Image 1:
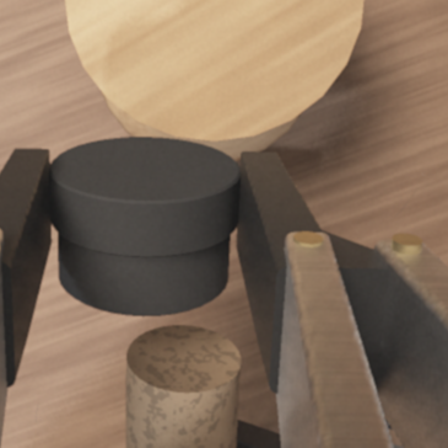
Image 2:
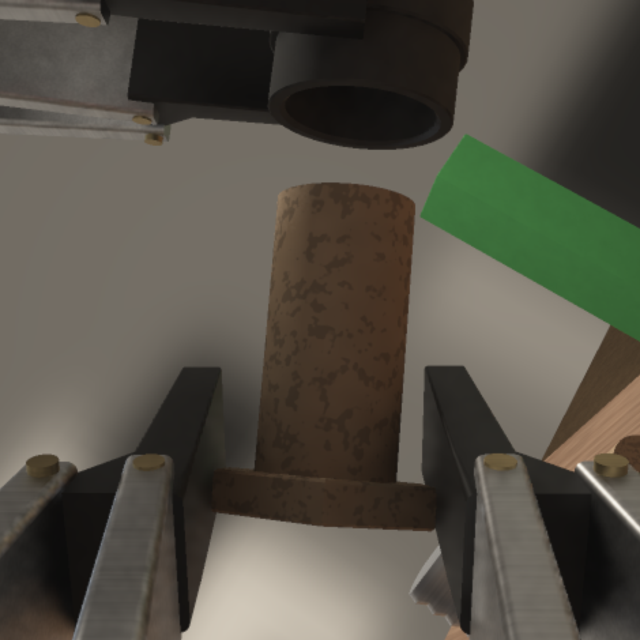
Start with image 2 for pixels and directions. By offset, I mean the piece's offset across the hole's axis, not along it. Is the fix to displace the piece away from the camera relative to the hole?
Yes

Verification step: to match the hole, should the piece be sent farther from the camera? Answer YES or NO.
YES

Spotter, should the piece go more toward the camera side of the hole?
No

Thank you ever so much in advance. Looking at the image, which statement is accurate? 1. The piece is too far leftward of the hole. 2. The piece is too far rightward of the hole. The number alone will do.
1

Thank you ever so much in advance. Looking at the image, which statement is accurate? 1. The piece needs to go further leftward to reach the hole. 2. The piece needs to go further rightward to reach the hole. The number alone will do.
2

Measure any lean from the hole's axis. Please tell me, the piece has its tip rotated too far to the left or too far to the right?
Too far to the left.
